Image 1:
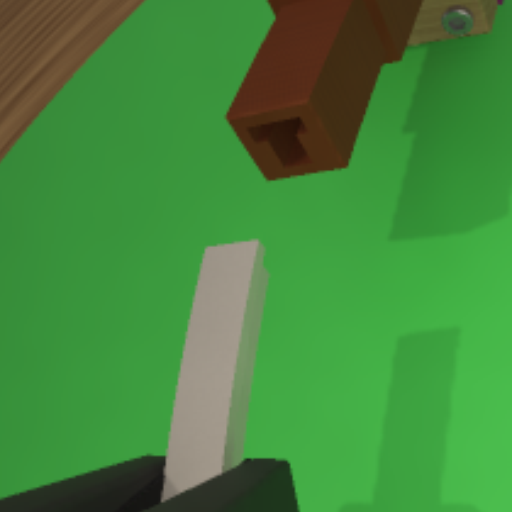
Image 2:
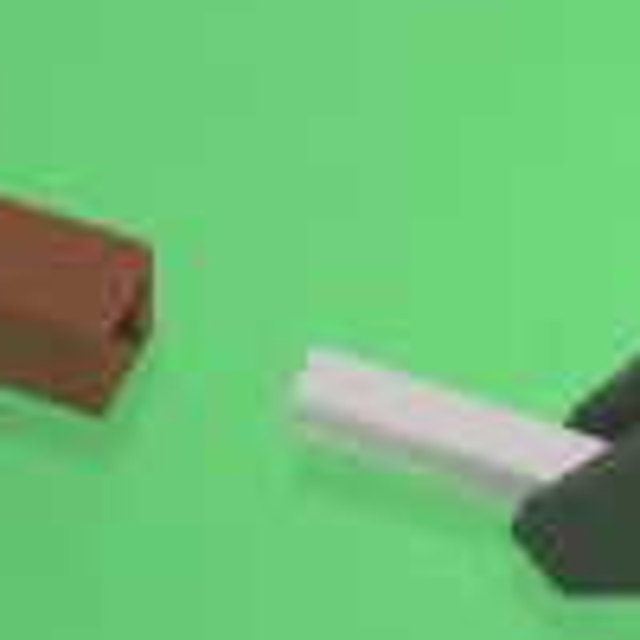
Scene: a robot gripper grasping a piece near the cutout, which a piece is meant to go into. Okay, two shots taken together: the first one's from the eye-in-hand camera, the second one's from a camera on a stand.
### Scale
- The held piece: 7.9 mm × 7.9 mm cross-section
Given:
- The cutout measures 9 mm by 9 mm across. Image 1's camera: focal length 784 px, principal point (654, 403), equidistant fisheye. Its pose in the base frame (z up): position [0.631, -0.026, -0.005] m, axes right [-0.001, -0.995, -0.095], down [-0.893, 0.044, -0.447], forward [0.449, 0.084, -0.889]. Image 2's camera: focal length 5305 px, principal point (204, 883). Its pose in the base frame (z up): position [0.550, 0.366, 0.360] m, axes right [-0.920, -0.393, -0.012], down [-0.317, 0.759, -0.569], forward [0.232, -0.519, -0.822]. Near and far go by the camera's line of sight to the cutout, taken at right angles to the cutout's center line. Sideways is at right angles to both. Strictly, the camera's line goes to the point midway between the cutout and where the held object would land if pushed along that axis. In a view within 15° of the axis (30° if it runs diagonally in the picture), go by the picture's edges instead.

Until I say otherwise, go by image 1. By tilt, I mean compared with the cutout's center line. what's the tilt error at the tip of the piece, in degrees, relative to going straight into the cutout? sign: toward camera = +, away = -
+2°
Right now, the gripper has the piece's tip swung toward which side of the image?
Left
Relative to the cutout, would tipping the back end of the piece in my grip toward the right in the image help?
No
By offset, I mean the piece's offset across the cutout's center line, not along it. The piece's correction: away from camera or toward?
Toward the camera.
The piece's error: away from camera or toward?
Away from the camera.
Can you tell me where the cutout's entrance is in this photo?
(285, 144)
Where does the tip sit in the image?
(245, 258)
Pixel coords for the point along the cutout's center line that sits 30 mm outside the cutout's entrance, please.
(223, 324)
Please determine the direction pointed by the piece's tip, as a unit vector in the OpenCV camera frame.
[-0.06, -0.93, 0.37]
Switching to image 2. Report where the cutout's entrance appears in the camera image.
(129, 332)
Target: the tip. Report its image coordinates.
(298, 395)
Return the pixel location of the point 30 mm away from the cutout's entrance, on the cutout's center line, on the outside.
(391, 416)
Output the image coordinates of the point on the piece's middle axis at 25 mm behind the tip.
(522, 470)
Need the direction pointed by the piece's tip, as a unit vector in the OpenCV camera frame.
[-0.94, -0.33, 0.13]
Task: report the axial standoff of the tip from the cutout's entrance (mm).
19.6 mm
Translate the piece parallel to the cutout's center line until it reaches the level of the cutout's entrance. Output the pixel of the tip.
(127, 340)
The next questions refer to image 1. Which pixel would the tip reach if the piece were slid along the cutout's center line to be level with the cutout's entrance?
(284, 148)
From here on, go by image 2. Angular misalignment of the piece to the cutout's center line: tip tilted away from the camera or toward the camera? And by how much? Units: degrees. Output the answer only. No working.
Toward, 6 degrees
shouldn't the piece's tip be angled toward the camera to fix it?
no
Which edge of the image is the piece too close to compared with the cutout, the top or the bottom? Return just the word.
bottom
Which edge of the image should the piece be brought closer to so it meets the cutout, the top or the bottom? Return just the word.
top
